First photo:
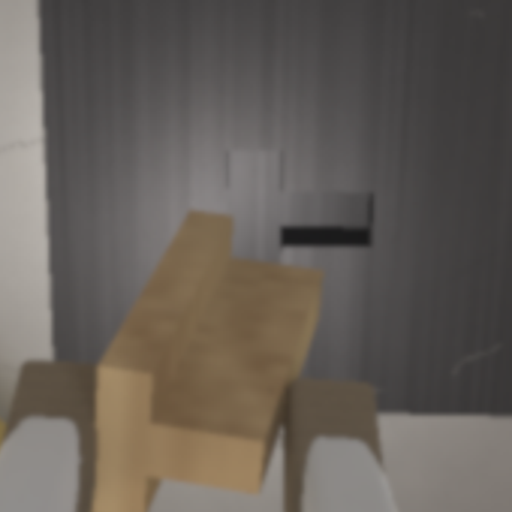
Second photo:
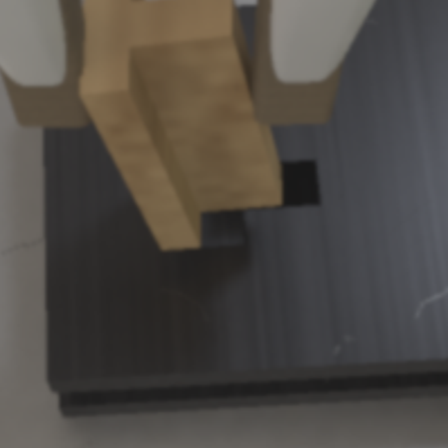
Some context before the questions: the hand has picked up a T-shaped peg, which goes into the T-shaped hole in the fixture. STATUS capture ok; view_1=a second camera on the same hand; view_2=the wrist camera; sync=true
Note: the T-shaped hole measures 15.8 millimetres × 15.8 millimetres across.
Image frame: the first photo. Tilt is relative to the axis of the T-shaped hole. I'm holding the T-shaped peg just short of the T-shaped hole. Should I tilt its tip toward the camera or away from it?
Toward the camera.
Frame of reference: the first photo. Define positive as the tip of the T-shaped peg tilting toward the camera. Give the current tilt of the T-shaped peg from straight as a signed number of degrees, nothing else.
-3
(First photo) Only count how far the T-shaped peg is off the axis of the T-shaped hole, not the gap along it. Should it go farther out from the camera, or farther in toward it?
Farther in toward the camera, 4 mm.
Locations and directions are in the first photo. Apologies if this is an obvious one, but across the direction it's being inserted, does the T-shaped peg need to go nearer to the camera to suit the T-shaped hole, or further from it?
nearer
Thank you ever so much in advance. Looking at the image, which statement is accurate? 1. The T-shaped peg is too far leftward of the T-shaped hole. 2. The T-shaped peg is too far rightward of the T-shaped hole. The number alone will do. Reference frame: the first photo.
1
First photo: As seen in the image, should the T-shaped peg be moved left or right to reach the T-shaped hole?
Right
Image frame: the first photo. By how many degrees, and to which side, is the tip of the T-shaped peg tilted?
10° to the right
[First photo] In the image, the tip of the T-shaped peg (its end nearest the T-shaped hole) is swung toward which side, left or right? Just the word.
right
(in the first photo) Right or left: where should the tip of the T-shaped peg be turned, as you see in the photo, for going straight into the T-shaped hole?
left
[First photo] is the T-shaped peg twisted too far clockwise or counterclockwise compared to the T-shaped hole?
clockwise
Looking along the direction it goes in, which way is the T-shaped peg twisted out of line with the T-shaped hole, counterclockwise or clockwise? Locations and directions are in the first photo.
It's twisted 3° clockwise out of line.
